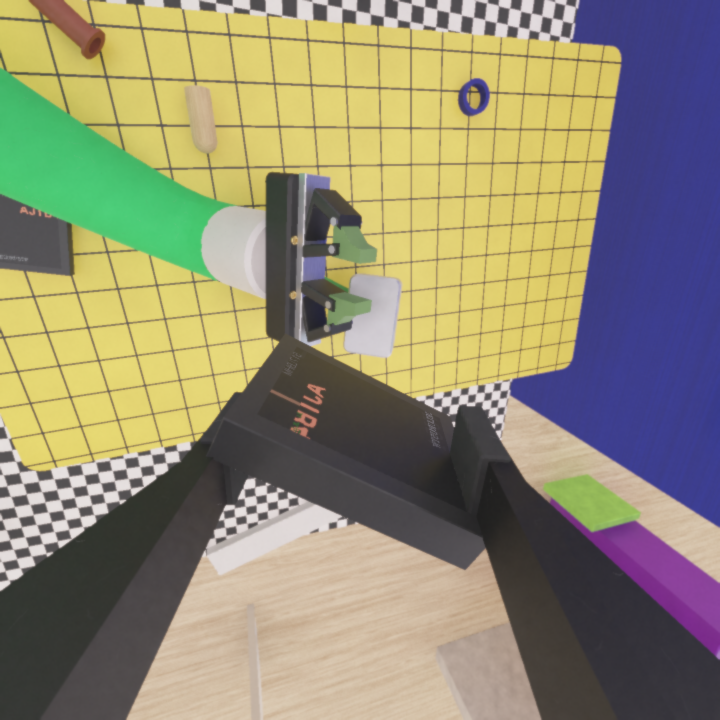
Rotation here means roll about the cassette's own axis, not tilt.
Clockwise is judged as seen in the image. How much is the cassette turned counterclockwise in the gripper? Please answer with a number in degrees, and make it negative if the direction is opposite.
-25

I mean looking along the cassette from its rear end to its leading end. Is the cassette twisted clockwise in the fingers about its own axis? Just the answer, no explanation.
Yes

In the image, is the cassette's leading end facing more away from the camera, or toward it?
Away

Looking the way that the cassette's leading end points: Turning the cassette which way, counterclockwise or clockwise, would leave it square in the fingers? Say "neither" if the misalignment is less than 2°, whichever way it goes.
Counterclockwise
